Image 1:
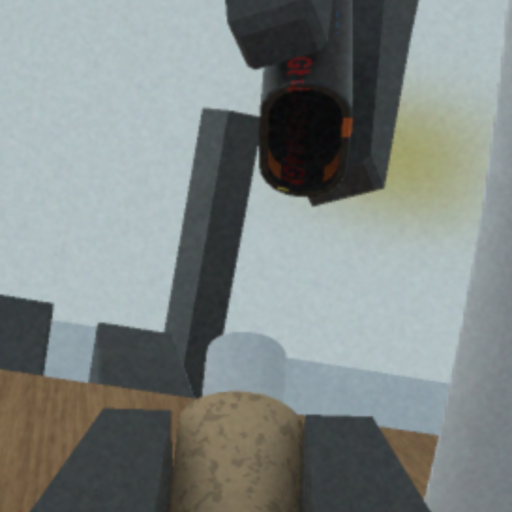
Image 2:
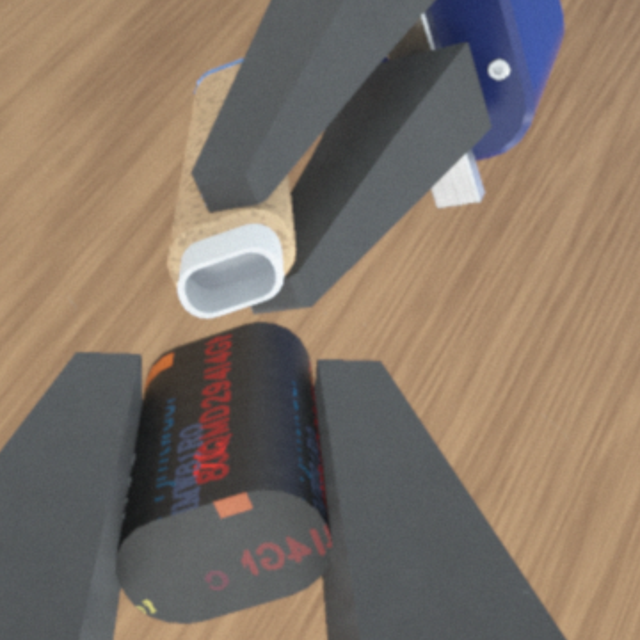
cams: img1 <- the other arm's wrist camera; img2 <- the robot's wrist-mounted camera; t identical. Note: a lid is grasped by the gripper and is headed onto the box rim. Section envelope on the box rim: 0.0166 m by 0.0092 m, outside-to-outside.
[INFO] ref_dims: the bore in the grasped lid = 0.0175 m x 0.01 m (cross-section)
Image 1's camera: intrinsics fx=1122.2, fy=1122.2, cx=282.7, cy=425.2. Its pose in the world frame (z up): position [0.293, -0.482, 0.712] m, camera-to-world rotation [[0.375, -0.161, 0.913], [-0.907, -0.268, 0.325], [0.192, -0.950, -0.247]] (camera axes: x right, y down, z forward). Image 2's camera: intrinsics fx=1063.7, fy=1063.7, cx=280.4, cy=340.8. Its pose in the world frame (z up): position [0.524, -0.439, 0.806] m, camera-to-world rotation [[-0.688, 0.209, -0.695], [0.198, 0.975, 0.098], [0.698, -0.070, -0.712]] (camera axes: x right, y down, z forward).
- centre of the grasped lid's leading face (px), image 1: (304, 143)
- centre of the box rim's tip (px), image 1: (246, 379)
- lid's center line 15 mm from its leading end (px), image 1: (307, 76)
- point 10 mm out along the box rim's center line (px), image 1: (251, 316)
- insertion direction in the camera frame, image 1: [-0.04, 0.80, -0.60]
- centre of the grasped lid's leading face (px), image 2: (228, 378)
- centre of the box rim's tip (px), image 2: (230, 283)
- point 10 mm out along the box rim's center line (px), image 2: (229, 311)
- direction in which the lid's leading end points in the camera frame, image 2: [-0.03, -0.47, 0.88]
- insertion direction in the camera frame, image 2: [-0.03, -0.47, 0.88]
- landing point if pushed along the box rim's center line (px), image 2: (233, 246)
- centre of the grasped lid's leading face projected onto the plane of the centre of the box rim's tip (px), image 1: (294, 367)
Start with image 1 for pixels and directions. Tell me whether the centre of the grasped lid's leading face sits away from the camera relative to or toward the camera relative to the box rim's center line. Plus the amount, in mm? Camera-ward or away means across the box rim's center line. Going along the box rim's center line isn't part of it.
toward, 3 mm
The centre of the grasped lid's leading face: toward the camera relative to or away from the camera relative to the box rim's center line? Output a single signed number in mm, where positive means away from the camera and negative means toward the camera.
-3
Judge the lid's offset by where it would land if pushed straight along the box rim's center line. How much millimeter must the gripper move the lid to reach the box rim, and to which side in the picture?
6 mm to the left
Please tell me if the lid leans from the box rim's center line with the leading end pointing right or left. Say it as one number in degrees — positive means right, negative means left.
0
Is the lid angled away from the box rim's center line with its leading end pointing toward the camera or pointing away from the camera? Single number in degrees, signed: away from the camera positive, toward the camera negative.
0
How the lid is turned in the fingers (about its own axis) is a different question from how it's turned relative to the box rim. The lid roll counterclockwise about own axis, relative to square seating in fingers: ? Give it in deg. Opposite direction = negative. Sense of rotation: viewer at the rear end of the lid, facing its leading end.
22
